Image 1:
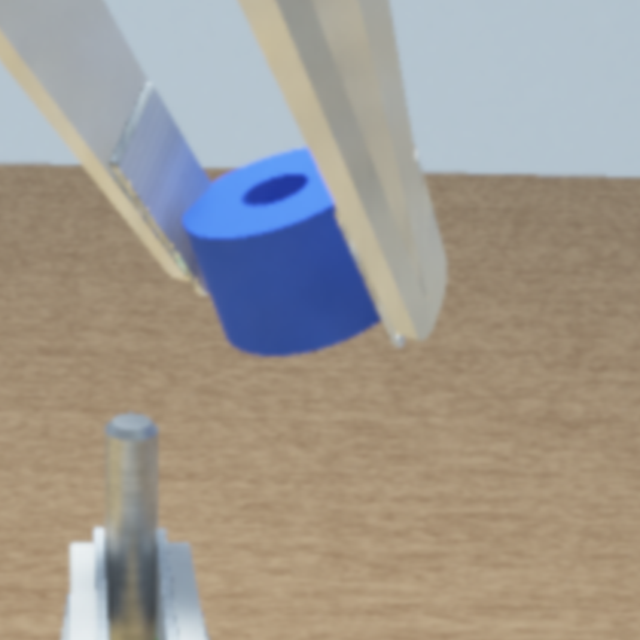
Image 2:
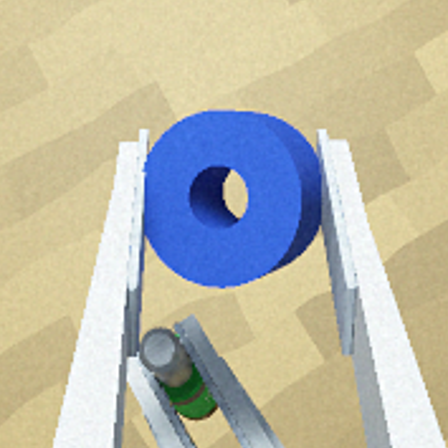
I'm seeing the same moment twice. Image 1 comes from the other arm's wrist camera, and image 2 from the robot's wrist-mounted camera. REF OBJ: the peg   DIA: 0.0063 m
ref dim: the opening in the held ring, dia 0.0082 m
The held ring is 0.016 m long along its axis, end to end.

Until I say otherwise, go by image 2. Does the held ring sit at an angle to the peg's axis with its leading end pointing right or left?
Right
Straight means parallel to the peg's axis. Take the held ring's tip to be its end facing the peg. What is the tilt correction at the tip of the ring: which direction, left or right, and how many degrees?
Left, 15°
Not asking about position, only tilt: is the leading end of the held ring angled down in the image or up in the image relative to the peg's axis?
Up
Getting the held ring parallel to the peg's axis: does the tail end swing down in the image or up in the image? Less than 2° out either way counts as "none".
Up
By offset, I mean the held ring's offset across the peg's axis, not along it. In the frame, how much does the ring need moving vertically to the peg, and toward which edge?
20.2 mm, toward the bottom edge
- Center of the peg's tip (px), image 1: [131, 421]
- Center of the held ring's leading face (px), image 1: [315, 306]
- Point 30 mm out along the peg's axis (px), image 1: [133, 168]
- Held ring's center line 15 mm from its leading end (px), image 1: [277, 196]
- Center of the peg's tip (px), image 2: [159, 349]
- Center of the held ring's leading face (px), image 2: [250, 191]
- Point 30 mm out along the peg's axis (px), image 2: [138, 325]
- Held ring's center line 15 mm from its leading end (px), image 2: [220, 197]
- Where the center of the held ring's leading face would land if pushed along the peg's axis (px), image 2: [251, 206]
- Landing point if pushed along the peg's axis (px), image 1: [311, 386]
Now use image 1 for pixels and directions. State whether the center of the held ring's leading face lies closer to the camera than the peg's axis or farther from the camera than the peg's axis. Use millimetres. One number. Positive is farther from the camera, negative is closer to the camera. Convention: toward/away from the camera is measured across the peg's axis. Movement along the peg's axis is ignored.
12.2
